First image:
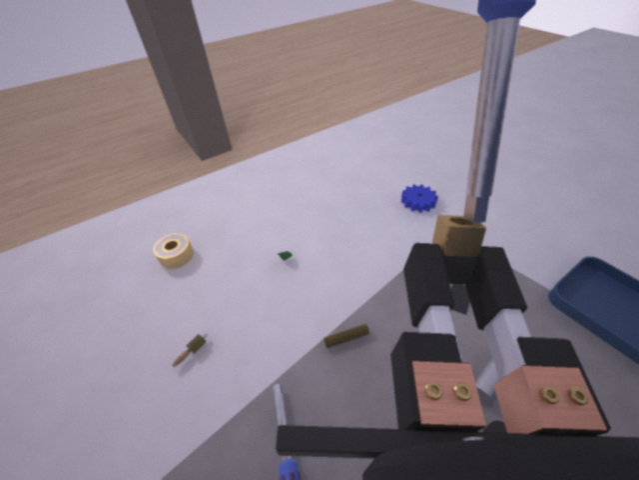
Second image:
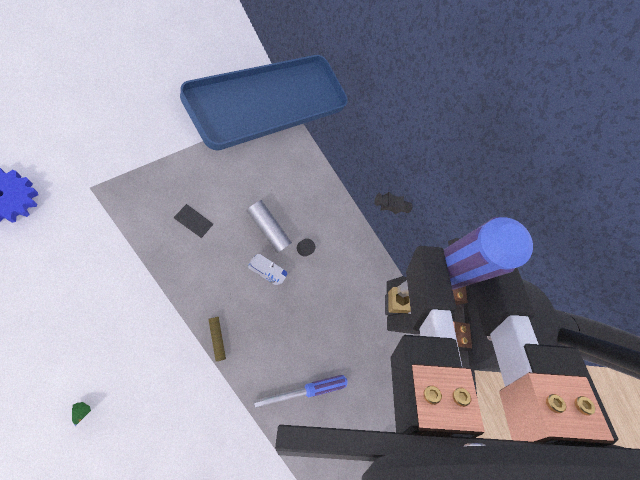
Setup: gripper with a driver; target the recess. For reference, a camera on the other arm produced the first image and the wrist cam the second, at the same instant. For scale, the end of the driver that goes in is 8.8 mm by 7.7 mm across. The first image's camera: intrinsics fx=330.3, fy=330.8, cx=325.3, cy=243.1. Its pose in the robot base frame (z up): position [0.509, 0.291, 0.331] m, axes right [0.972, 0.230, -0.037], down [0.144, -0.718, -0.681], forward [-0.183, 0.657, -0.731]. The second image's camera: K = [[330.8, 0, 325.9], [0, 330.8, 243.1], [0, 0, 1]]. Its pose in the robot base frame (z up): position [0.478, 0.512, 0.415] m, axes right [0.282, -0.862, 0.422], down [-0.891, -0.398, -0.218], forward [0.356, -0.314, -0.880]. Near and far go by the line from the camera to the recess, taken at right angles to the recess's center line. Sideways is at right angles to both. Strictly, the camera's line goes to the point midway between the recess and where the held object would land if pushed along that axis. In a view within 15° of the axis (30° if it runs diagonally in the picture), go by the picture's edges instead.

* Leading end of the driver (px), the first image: (474,219)
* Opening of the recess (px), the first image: (461,221)
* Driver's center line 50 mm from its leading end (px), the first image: (496,69)
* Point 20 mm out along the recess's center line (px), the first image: (473,167)
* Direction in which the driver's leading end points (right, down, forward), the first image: [0.05, 0.91, 0.41]
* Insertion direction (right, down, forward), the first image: [-0.06, 0.91, 0.41]
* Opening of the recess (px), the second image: (402,298)
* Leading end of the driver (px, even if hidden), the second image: (403,290)
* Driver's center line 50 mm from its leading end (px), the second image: (429,278)
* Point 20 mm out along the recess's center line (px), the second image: (411,291)
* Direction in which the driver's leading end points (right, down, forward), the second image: [-0.04, 0.26, 0.97]
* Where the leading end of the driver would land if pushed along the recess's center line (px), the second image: (402,290)
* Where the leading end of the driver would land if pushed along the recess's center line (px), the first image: (474,222)
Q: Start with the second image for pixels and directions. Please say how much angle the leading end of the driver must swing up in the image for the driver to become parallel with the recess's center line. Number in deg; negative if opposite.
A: -6
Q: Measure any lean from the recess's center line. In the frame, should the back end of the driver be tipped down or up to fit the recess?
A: up
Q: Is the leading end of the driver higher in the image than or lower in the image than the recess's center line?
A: Higher
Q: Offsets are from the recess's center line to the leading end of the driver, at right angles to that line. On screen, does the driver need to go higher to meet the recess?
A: No
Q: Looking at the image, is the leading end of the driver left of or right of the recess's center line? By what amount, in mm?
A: 0 mm
